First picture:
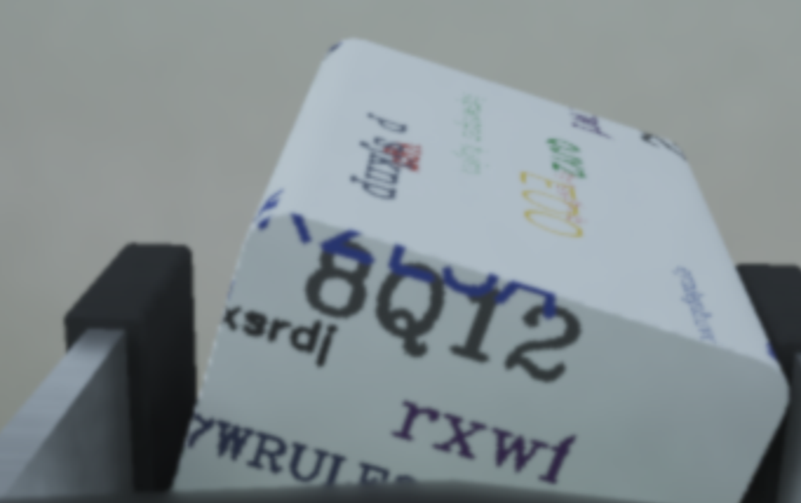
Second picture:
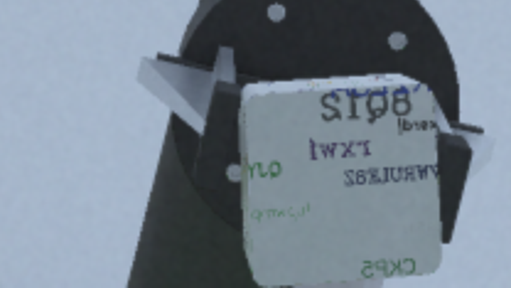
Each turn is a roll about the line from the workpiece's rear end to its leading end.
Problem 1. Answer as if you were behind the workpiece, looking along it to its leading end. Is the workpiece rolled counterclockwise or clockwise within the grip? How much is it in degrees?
Clockwise, 16.7 degrees
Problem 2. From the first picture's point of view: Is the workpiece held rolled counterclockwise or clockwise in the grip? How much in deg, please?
Clockwise, 16.7 degrees
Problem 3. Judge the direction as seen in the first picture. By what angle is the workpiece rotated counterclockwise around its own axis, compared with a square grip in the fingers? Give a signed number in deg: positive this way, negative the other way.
-16.7
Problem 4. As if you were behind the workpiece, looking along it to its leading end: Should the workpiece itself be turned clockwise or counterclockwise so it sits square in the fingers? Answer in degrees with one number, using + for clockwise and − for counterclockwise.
-16.7
